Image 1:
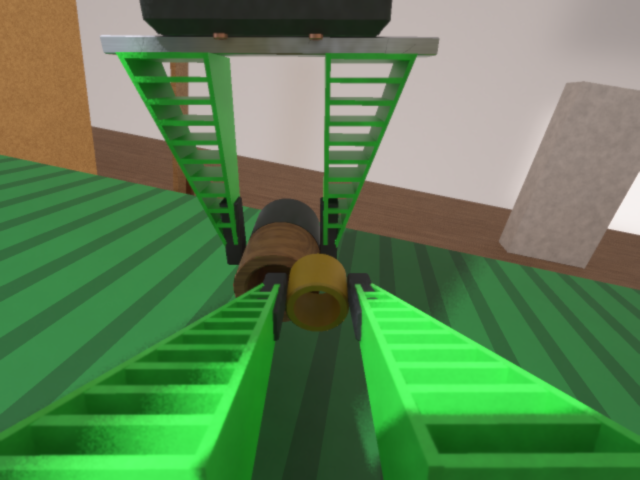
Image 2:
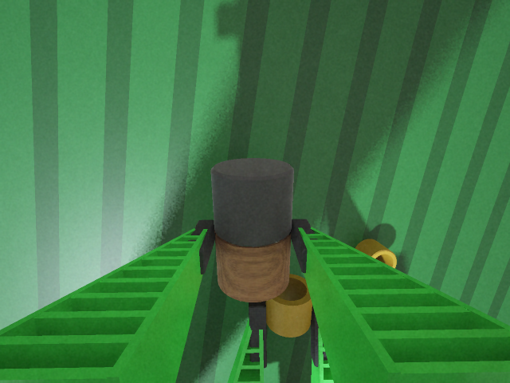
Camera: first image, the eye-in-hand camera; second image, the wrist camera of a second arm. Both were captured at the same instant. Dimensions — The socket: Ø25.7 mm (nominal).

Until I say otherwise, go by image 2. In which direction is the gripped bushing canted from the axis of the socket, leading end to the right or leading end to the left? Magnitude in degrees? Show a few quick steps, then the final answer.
Leading end at [289, 288]
10 mm back along its center line: [288, 304]
If it were straight, that would be at [288, 304]
The difference has a component of 0.2 px to the left
At about 1.95 px/mm, that's 0.2 / 1.95 = 0.1 mm
Its back end leans asin(0.1 / 10) = 1° that way, so its leading end points to the right
Answer: right, 1°
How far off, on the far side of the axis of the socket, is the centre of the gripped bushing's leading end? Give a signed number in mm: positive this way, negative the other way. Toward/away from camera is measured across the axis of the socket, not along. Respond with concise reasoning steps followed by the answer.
Image 2: leading end at [289, 288], socket at [253, 277]
Image 1: leading end at [317, 277], socket at [276, 290]
Let g be the gap along the axis, d the offset away from image 2's camera, and s the offset to the right in image 2
s ≈ 18.6 mm
In image 2 it looks 5.5 mm out along the axis: 0.8 g - 0.6 d + 0.05 s = 5.5
In image 1 it looks -8.2 mm out along the axis: 0.63 g + 0.75 d - 0.22 s = -8.2
Solving: g = 1.0 mm, d = -6.3 mm
Answer: -6.3
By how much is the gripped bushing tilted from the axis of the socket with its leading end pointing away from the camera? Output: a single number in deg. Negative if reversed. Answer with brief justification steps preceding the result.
Leading end at [289, 288]
10 mm back along its center line: [288, 304]
If it were straight, that would be at [288, 304]
The difference has a component of 0.0 px nearer to the camera
At about 1.42 px/mm, that's 0.0 / 1.42 = 0.0 mm
Its back end leans asin(0.0 / 10) = 0° that way
Answer: 0
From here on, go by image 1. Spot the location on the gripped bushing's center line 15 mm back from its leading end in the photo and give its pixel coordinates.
[317, 300]
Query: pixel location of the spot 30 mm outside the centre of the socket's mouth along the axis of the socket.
[266, 343]
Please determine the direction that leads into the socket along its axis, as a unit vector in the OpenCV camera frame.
[0.00, -0.49, 0.87]
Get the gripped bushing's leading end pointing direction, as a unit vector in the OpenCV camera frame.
[0.01, -0.49, 0.87]
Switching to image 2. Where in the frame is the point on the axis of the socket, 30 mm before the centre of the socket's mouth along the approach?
[253, 321]
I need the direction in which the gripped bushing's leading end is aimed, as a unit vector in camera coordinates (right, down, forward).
[0.00, -0.94, -0.33]
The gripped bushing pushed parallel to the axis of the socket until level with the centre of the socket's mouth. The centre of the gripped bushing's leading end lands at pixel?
[289, 286]
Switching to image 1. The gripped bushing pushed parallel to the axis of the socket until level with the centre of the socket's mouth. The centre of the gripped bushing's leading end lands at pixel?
[317, 276]
